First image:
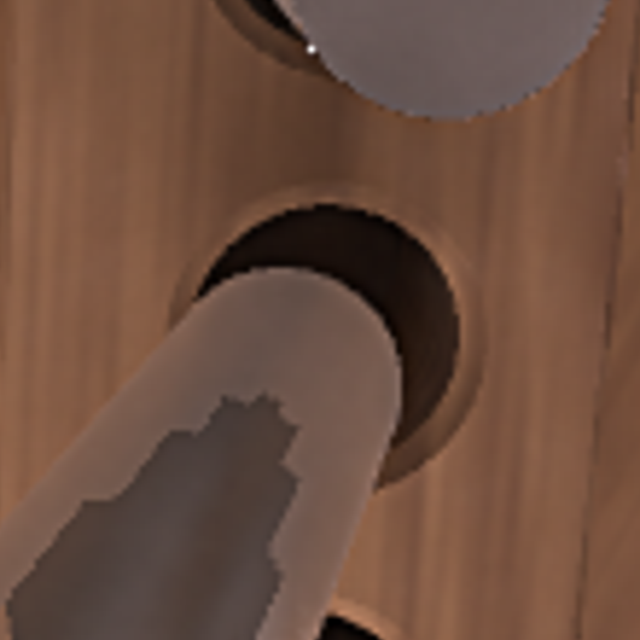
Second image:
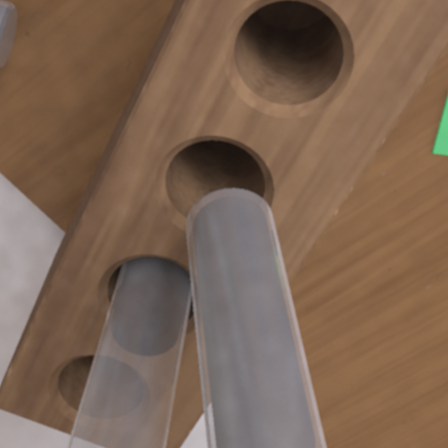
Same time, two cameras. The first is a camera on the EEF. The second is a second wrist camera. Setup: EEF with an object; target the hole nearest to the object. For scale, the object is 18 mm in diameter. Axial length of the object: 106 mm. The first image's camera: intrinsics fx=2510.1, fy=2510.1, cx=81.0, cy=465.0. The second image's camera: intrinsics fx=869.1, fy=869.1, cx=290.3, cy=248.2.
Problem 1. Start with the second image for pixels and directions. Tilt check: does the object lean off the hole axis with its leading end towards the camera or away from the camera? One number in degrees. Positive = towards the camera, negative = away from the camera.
3
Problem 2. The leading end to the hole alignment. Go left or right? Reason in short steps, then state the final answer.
Leading end at (229, 221), hole at (214, 189)
Gap along the axis ≈ 11.4 mm
Pushed straight in, it lands at (232, 194)
Its miss has a component of 18.8 px right
Scale that way ≈ 4.63 px/mm
Offset = 18.8 / 4.63 = 4.1 mm
Answer: Left
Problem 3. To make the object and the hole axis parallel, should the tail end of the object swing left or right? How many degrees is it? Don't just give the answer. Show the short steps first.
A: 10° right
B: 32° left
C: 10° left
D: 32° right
Leading end at (229, 221)
50 mm back along its center line: (259, 404)
If it were straight, that would be at (207, 388)
The difference has a component of 54.5 px right
At about 6.25 px/mm, that's 54.5 / 6.25 = 8.7 mm
Its tail end leans asin(8.7 / 50) = 10° that way, so its leading end points left
Answer: C
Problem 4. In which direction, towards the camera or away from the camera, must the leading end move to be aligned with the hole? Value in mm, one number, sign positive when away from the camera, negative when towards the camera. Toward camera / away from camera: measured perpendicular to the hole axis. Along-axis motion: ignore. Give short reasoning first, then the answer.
The second image: leading end at (229, 221), hole at (214, 189)
The first image: leading end at (283, 383), hole at (326, 343)
Let g be the gap along the axis, d the offset away from the second image's camera, and s the offset to the right in the second image
s ≈ 4.1 mm
In the second image it looks 6.0 mm out along the axis: 0.5 g + 0.86 d - 0.02 s = 6.0
In the first image it looks 1.7 mm out along the axis: 0.22 g - 0.97 d - 0.09 s = 1.7
Solving: g = 11.4 mm, d = 0.5 mm
Answer: -0.5
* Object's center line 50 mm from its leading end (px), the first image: (173, 567)
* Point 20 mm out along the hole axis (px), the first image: (347, 400)
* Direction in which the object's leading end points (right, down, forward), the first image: [0.20, -0.24, 0.95]
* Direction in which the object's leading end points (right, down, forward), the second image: [-0.15, -0.62, 0.77]
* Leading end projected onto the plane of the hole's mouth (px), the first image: (275, 352)
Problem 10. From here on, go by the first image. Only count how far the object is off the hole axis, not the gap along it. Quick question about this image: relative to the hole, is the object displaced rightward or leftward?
It's displaced leftward.
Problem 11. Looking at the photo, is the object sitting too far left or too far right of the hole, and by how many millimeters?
Too far left, 4.0 mm
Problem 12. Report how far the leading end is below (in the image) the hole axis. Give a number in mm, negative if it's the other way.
0.7
